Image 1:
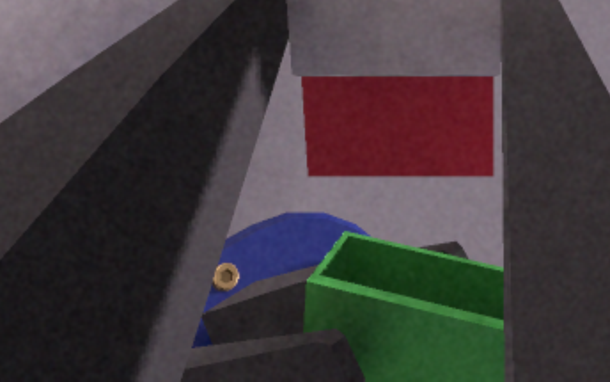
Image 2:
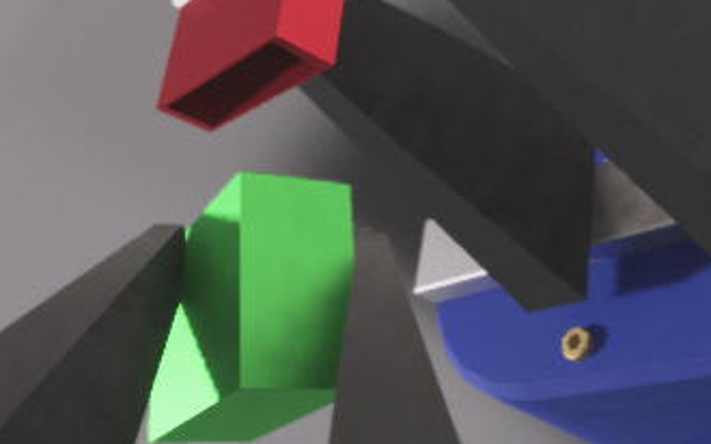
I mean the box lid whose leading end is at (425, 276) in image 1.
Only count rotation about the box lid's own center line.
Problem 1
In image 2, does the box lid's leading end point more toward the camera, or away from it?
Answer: away
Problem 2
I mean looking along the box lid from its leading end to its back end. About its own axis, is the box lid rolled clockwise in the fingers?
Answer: no
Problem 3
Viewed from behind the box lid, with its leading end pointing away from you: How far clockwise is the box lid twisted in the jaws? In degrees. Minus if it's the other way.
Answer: 27
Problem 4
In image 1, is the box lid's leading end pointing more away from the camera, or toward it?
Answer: toward
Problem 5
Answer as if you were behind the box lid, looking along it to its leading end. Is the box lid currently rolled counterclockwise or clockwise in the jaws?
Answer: clockwise
